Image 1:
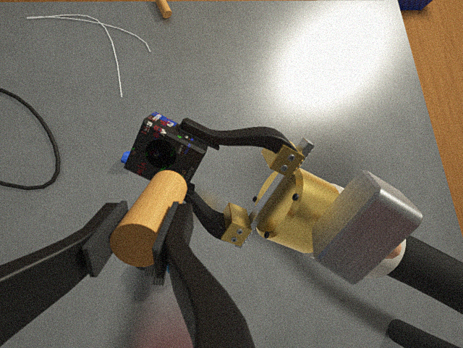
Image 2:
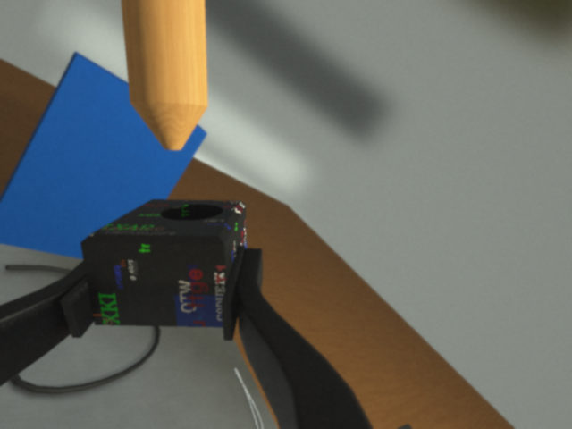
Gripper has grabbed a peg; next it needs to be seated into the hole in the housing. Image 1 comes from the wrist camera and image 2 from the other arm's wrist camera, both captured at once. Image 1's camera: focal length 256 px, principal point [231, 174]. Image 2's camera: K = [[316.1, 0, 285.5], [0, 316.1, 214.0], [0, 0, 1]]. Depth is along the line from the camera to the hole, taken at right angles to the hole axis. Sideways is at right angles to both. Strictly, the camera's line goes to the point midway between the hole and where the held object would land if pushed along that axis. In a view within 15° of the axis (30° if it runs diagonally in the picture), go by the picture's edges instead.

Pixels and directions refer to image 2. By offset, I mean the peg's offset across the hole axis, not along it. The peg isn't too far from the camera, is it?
No, it isn't.
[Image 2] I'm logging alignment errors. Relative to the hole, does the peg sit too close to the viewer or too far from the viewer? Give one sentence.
It sits too close to the viewer.
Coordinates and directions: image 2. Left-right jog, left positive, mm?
-3.9 mm
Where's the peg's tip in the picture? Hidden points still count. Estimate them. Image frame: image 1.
[173, 178]
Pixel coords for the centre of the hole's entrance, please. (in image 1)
[160, 154]
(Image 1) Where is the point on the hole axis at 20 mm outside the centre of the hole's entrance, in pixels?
[150, 167]
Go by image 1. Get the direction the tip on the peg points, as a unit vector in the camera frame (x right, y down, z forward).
[0.01, -0.39, 0.92]
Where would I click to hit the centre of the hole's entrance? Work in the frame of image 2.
[192, 211]
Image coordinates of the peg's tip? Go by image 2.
[172, 149]
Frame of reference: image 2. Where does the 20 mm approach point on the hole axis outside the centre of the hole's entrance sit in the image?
[188, 144]
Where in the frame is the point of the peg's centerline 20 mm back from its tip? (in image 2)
[167, 61]
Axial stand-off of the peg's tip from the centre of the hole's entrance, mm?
19.5 mm
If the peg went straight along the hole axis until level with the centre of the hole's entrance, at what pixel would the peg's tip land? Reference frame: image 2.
[179, 224]
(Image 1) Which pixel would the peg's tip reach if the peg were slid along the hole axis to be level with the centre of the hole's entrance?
[180, 164]
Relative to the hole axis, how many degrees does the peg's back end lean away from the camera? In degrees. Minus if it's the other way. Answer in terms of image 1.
-1
